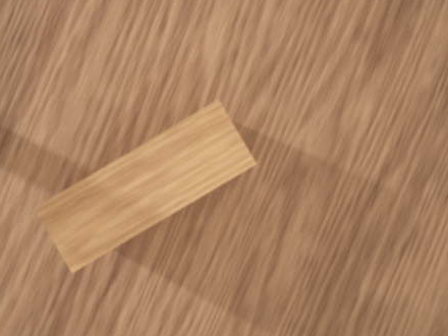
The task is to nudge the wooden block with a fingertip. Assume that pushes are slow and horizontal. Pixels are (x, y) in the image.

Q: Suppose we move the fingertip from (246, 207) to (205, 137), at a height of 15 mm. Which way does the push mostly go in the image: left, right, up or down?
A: up

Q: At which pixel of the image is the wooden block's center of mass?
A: (151, 181)

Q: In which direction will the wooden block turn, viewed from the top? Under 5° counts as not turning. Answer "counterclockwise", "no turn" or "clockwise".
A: counterclockwise
